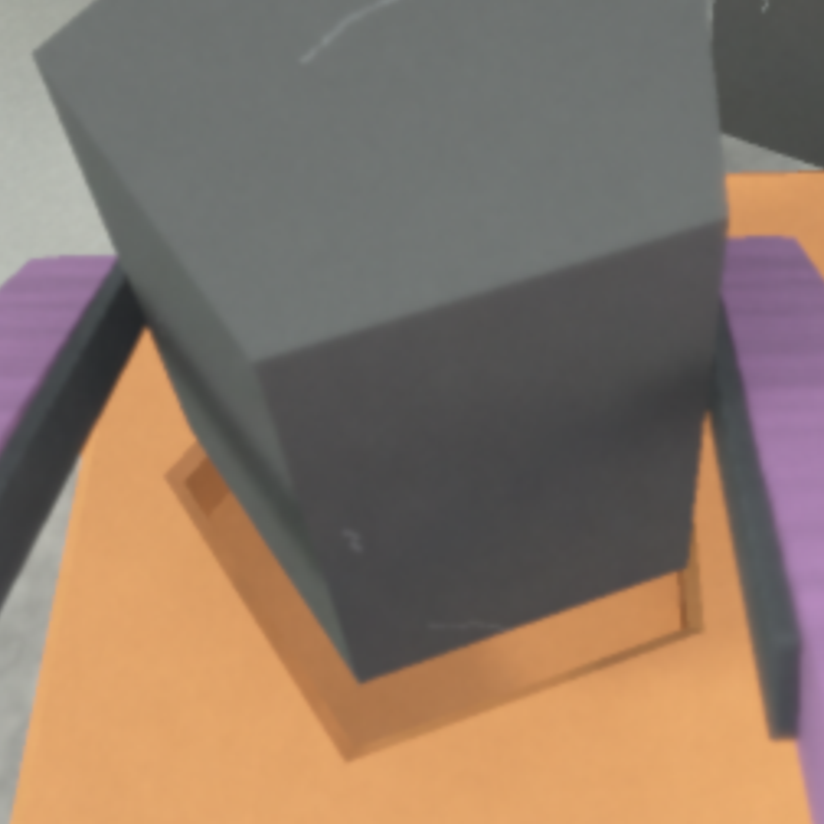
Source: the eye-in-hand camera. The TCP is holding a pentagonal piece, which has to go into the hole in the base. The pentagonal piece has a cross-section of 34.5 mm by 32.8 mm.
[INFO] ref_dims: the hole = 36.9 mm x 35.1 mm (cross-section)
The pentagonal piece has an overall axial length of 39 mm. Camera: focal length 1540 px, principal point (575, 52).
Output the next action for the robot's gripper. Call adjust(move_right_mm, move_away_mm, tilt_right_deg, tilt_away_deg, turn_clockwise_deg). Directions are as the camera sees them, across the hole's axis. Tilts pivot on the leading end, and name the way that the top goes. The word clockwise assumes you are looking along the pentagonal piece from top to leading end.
adjust(-0.7, 0.2, 0, 0, 0)
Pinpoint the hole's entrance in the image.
(455, 467)
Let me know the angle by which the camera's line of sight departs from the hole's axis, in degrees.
26.2 degrees
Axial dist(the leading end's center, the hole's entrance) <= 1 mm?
No
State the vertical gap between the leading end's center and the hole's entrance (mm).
7.1 mm
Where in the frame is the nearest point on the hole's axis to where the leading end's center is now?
(447, 420)
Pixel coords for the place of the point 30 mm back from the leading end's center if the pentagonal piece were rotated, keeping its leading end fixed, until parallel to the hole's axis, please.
(420, 150)
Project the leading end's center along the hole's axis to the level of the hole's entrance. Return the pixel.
(465, 467)
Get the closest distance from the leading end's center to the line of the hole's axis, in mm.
0.7 mm
